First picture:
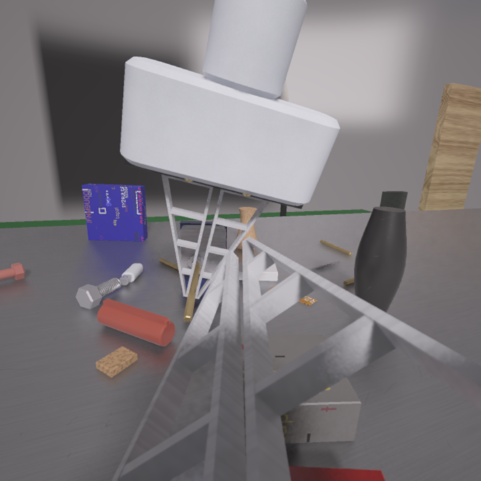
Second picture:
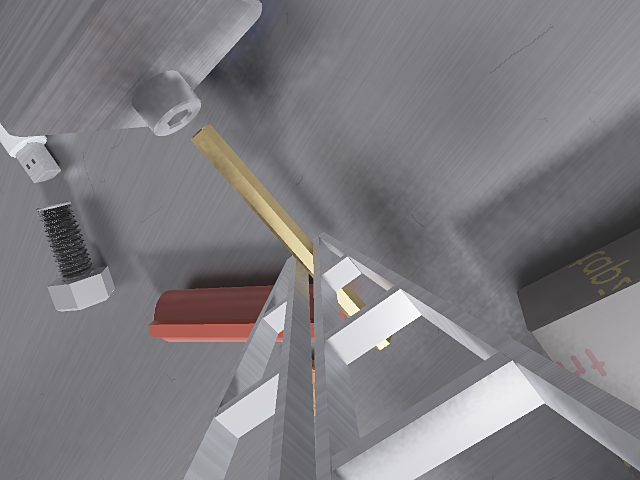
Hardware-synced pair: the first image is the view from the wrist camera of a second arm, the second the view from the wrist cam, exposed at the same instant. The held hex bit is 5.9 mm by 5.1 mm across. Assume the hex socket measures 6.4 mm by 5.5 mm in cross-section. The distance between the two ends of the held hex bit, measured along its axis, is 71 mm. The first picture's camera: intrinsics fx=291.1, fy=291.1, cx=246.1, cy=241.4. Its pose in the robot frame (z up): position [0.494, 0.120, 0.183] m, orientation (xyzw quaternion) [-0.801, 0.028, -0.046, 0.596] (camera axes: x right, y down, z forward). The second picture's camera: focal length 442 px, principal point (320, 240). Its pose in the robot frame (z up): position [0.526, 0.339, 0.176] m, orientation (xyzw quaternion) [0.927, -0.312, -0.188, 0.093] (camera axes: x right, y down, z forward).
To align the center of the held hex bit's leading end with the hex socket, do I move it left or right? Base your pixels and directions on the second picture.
Left
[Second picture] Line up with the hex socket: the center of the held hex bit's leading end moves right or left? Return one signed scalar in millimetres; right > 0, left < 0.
-1.9
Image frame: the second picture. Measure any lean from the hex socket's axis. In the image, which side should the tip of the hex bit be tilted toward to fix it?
Right
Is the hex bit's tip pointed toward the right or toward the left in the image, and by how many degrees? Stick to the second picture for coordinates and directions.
Toward the left, 3.4°
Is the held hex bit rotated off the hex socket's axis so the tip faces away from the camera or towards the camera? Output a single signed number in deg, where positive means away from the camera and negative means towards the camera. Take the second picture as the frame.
-11.0
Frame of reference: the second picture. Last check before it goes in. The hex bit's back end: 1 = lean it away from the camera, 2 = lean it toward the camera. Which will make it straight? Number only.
2
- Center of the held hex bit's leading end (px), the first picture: (197, 264)
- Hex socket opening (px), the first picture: (195, 262)
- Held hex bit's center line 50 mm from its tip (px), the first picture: (190, 300)
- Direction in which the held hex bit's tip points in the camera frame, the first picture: [-0.05, -0.47, 0.88]
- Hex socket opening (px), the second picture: (179, 118)
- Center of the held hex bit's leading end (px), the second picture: (199, 131)
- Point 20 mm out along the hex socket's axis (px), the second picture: (233, 188)
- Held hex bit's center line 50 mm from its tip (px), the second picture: (336, 287)
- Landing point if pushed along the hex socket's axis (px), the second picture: (184, 112)
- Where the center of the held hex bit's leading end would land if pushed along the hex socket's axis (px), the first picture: (197, 262)
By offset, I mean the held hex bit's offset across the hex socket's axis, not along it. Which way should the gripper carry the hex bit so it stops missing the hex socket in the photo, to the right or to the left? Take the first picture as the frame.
It should carry it to the left.
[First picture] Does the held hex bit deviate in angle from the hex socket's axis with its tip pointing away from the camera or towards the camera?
Towards
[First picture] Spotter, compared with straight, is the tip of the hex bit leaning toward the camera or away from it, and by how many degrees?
Toward the camera, 11.5°
